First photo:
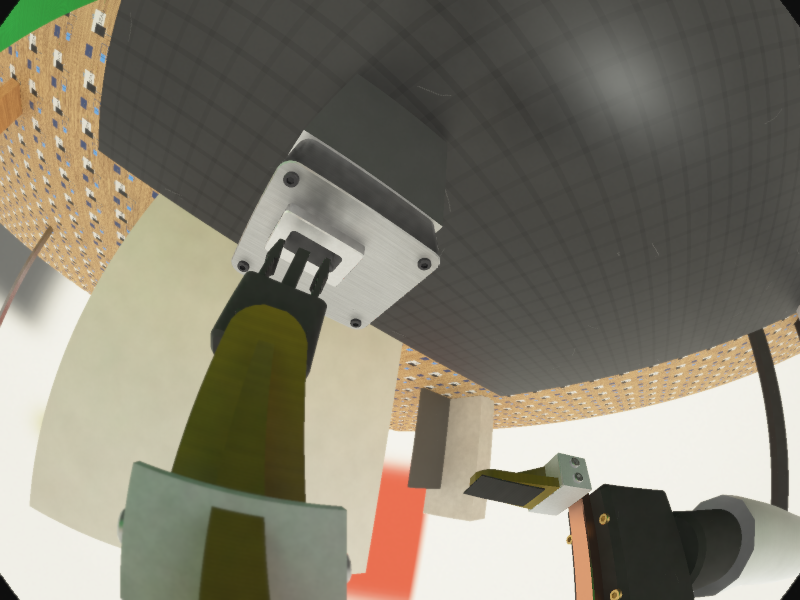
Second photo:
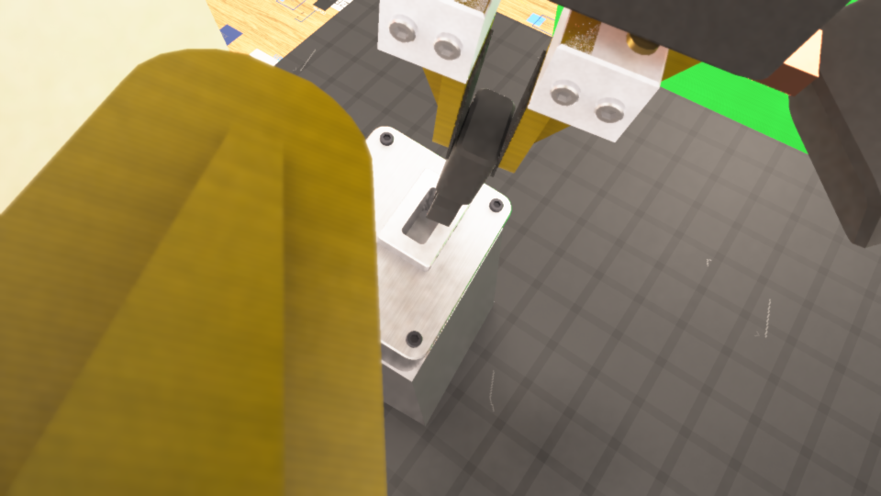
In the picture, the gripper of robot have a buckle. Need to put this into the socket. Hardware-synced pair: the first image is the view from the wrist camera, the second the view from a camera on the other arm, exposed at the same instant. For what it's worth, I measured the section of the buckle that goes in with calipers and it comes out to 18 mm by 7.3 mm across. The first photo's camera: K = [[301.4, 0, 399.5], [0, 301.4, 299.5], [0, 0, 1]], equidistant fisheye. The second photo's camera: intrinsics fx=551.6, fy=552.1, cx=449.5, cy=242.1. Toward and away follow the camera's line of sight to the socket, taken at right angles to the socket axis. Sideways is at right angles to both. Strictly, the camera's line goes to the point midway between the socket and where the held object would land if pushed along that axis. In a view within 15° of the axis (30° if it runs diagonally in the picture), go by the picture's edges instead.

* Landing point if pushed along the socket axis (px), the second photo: (440,211)
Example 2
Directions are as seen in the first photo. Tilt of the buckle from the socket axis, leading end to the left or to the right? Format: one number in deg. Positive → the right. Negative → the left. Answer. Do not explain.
4
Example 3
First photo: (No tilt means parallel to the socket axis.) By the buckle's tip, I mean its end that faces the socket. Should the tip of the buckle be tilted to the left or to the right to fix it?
The tip should be tilted to the left.
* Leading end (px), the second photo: (445,200)
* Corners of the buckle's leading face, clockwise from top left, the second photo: (442,173), (464,183), (448,227), (425,217)
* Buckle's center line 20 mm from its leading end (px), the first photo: (280,304)
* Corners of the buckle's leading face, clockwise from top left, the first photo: (279,237), (331,259), (323,277), (273,256)
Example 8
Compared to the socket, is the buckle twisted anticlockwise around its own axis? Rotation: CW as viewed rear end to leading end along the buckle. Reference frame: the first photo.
Yes
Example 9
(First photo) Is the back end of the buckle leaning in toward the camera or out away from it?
toward
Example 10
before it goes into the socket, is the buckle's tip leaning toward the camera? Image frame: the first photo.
no
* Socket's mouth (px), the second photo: (427,215)
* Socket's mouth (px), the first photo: (312,252)
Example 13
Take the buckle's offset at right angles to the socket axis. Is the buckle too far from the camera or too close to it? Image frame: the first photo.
Too close to the camera, by 3.5 mm.
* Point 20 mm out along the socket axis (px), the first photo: (298,298)
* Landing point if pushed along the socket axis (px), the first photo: (307,241)
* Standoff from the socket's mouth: 0.80 cm
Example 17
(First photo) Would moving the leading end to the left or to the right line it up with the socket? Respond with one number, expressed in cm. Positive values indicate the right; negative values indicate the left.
0.26
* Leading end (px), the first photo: (301,258)
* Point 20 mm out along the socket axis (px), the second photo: (438,184)
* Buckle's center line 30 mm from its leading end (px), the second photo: (477,142)
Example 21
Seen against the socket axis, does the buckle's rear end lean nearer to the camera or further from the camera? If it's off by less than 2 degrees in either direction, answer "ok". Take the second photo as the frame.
Further
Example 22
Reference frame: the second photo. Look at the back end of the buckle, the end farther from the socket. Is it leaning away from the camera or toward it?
Away
